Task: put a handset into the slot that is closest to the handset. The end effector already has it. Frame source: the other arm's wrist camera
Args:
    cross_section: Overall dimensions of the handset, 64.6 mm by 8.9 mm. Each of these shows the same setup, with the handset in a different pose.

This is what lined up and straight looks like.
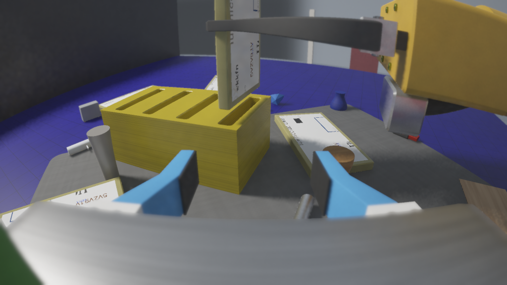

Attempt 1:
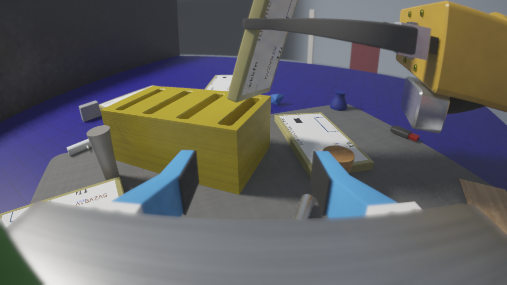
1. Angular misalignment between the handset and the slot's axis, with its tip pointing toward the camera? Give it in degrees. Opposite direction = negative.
1

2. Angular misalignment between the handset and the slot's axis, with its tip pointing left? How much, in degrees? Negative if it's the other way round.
16

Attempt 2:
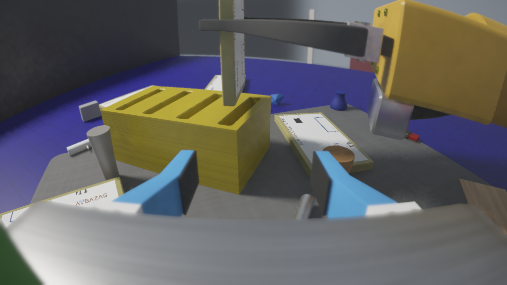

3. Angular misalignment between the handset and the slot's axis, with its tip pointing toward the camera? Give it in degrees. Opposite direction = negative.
2

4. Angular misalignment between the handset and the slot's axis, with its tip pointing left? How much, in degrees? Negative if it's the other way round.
0

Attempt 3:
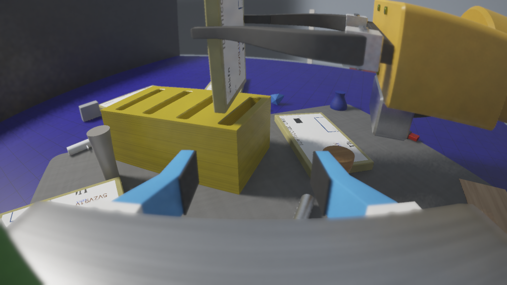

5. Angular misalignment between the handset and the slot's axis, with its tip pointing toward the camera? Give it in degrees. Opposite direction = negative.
-6

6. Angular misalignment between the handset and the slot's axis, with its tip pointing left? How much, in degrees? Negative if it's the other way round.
-2

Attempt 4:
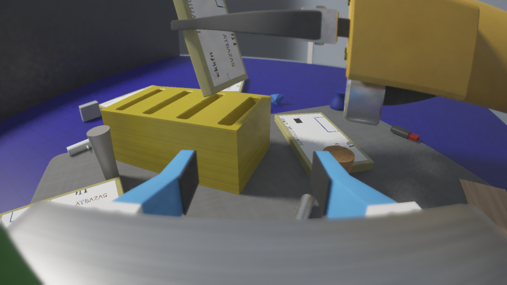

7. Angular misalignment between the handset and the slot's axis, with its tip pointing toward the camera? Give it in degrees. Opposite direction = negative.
10

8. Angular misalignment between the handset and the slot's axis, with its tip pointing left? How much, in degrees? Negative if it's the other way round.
-16

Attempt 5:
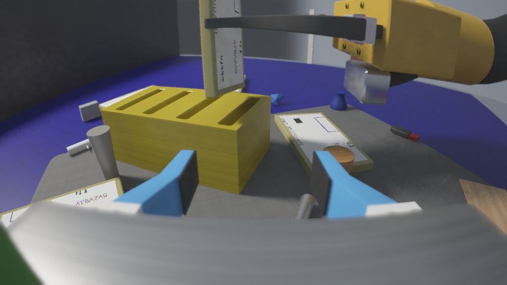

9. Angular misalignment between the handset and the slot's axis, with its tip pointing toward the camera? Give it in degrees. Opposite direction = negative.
10

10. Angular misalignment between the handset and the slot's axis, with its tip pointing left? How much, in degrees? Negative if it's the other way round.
-2

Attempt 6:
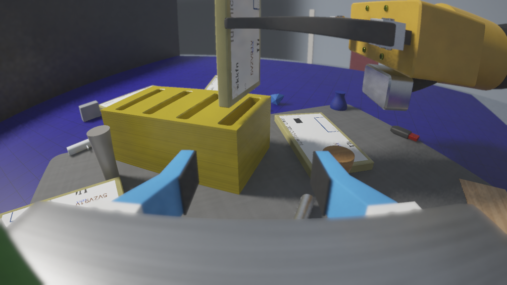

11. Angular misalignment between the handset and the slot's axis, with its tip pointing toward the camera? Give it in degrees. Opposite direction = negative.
0

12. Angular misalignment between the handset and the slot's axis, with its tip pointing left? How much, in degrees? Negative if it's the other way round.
0

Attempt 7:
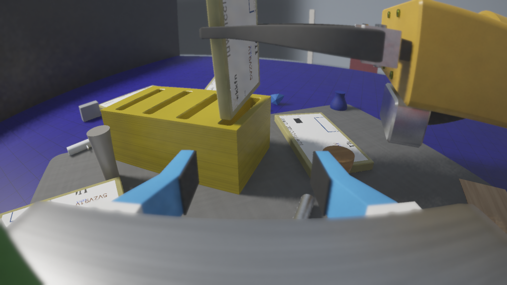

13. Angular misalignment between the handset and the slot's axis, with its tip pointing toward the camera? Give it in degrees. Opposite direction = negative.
-8

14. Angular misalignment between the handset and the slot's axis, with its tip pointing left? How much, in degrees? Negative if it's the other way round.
-3
